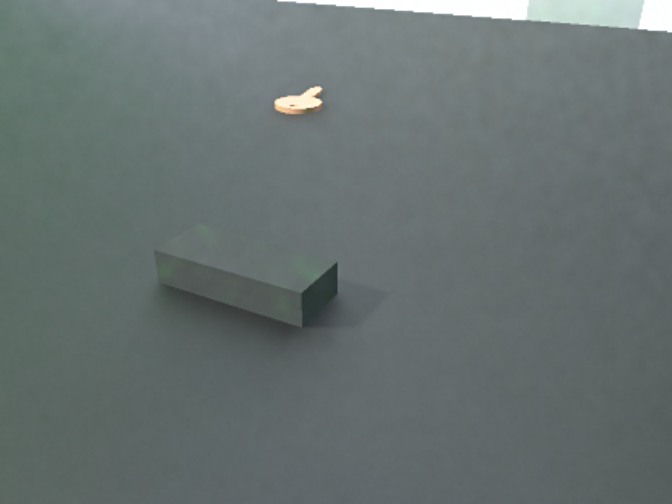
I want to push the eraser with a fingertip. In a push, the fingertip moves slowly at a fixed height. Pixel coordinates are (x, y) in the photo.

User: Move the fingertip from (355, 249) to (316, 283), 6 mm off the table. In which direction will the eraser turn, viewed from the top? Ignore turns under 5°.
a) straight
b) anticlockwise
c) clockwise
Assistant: c
